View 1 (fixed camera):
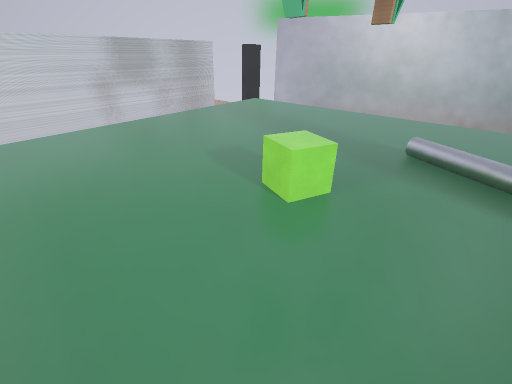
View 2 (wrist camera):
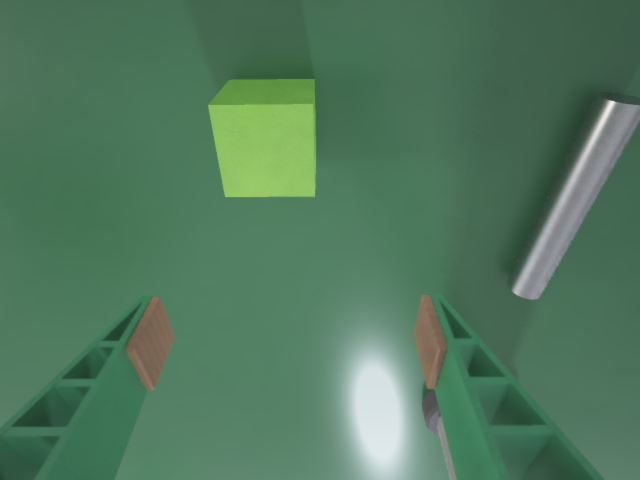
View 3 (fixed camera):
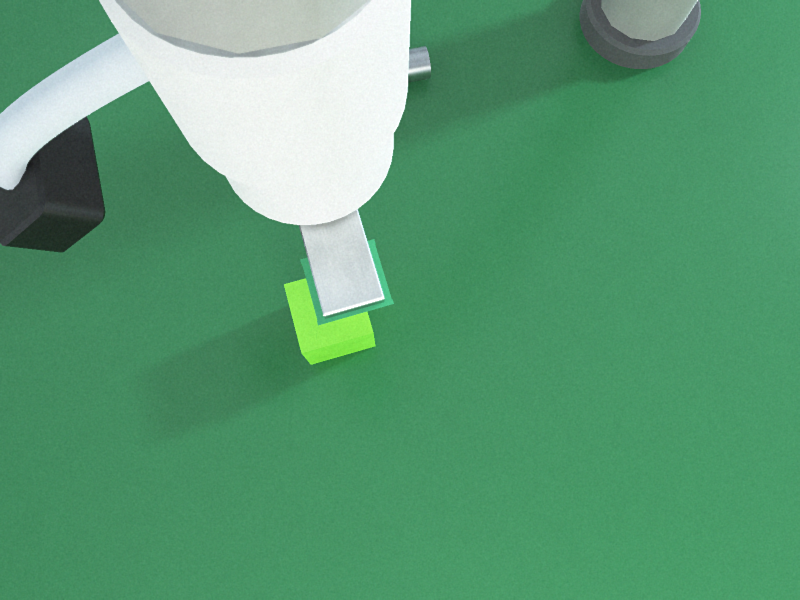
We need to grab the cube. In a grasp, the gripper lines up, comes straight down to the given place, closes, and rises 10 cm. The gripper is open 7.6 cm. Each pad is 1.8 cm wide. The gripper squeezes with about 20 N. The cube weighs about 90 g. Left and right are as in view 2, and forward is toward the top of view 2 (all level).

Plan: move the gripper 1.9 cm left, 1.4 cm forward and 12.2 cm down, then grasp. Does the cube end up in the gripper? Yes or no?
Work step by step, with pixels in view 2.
Open fingertips: (203, 131) and (341, 130)
Their height above the table: 1.3 cm
Way in: clear.
The fingers overlap it by 3.3 cm from their tips.
Width at the pads: 4.5 cm
Once gripped, the pads press on it head-on.
Weight: about 90 g
Center of mass: (270, 136), 0.1 cm horizontally from the middle of where it's gripped
The pads can hold that.
Answer: Yes

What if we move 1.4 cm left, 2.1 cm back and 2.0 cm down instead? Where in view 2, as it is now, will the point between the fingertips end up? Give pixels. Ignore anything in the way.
(262, 314)

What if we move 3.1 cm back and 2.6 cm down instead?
(299, 319)

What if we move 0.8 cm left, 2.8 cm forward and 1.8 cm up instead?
(244, 292)

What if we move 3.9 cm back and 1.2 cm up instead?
(295, 419)
